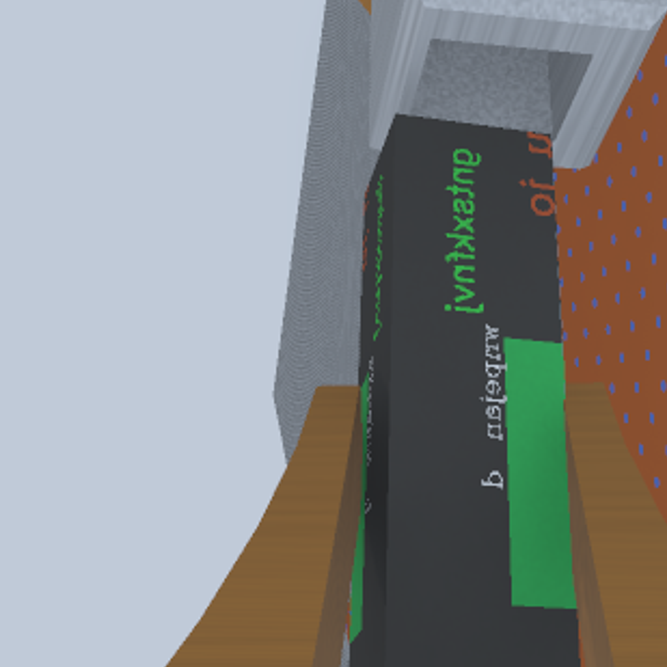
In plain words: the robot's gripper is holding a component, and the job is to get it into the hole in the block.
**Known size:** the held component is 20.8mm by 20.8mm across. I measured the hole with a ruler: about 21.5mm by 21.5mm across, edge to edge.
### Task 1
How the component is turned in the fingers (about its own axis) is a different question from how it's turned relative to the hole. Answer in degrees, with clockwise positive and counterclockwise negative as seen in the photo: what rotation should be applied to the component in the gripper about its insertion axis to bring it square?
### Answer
-15°
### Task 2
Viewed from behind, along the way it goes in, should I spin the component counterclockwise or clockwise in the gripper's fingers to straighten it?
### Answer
counterclockwise
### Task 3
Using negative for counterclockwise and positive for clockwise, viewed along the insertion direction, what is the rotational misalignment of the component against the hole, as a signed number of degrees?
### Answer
+3°
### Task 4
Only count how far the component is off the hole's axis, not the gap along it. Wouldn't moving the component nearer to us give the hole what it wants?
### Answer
Yes
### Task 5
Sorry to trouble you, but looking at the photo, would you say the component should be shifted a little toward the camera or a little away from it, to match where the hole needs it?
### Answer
toward
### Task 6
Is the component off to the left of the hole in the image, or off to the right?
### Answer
It's off to the left.
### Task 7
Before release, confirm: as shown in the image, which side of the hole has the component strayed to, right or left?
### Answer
Left
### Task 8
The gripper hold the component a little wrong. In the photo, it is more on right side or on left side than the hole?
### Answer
Left side
